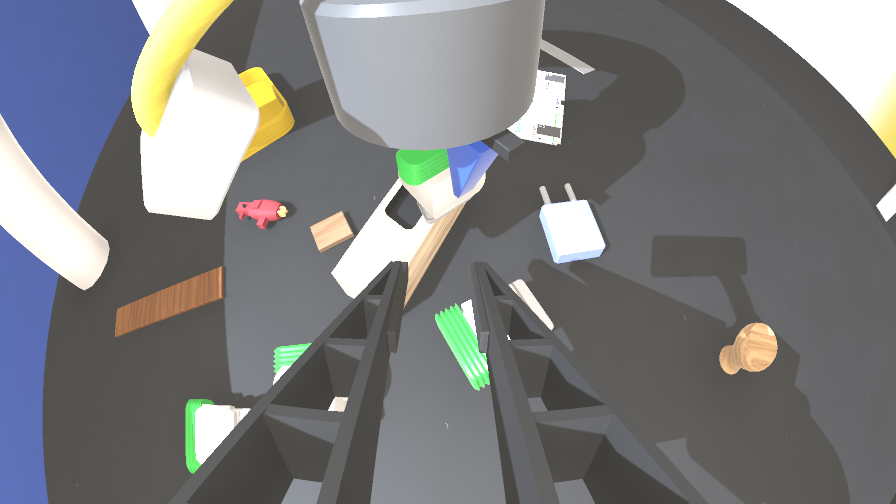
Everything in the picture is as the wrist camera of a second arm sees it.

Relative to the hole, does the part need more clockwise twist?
No.

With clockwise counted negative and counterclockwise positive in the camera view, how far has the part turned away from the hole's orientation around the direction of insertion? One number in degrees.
-25°

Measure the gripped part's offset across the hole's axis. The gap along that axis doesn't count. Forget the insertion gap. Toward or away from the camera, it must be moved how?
Away from the camera

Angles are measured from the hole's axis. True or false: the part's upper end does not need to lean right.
true

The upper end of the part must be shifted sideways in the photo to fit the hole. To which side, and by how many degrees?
Left, 3°

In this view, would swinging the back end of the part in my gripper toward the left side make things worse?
No

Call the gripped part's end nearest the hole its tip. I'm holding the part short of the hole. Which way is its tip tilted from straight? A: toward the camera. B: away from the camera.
B

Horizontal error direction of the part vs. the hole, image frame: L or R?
R
